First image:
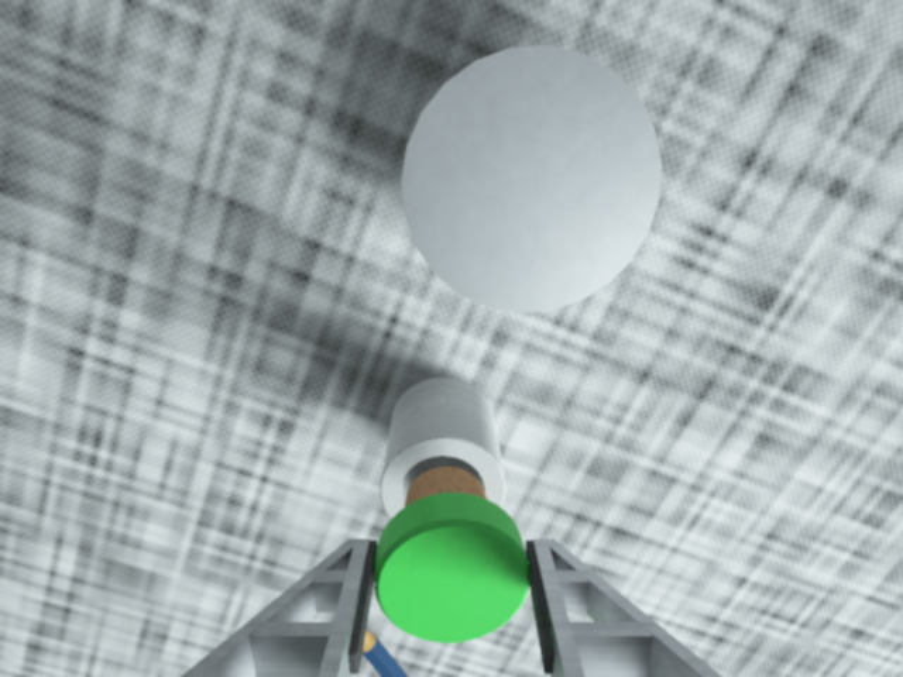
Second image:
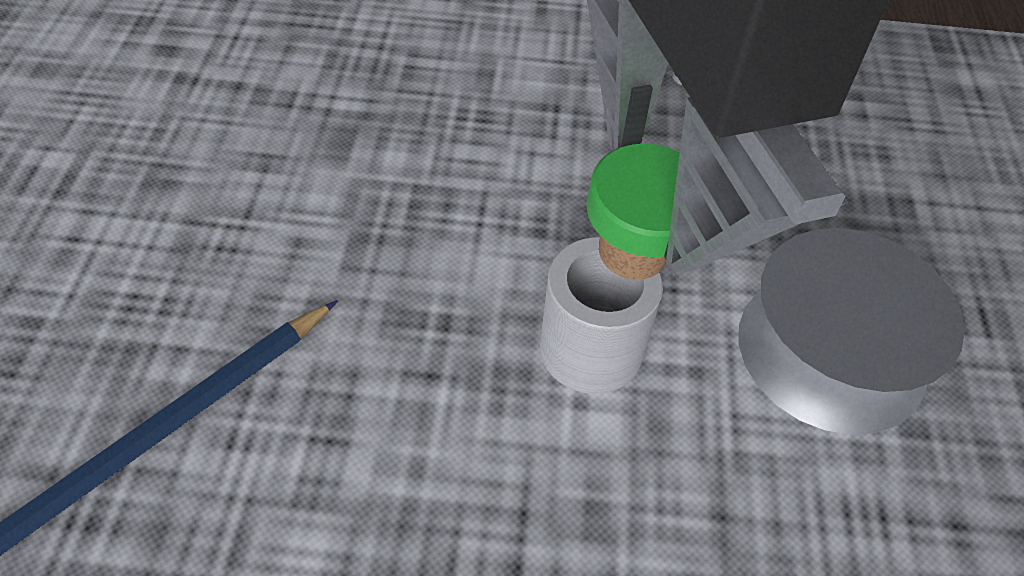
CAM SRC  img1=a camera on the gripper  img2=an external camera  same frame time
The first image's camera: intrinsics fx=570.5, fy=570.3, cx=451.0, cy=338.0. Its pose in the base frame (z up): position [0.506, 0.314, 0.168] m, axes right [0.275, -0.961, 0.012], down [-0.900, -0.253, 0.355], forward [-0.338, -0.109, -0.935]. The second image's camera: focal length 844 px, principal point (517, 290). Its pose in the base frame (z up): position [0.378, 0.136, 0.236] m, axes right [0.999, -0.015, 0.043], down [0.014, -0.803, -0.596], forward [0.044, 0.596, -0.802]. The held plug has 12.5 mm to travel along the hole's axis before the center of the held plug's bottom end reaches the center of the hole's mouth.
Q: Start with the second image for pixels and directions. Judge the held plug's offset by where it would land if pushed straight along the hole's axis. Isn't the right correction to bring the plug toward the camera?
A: Yes

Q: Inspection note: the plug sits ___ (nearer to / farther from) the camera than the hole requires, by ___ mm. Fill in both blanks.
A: Farther from, 2.6 mm

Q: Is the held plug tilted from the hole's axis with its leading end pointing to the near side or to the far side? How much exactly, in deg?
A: Far side, 2 degrees
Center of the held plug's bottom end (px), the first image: (445, 501)
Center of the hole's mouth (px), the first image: (442, 492)
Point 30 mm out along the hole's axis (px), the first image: (442, 573)
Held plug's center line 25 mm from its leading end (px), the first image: (452, 575)
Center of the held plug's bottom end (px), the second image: (633, 251)
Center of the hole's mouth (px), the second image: (605, 280)
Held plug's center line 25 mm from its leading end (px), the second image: (650, 194)
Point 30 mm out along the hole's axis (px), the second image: (619, 212)
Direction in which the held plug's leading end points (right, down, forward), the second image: [-0.07, 0.56, 0.83]
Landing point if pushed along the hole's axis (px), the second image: (626, 277)
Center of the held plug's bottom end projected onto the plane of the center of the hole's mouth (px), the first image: (445, 472)
